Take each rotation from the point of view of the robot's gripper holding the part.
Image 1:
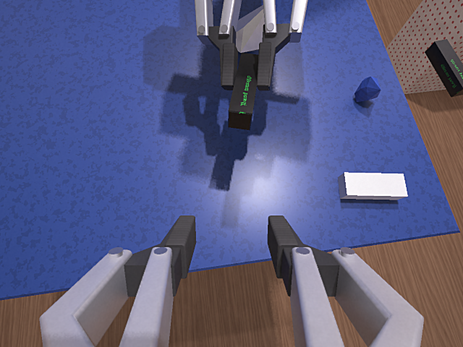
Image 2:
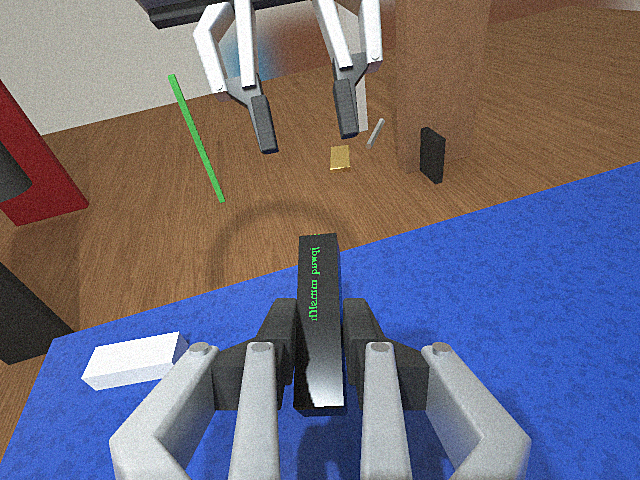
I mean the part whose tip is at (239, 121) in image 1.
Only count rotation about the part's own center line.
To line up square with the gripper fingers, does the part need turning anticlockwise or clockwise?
clockwise
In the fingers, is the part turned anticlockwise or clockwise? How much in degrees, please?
8° anticlockwise
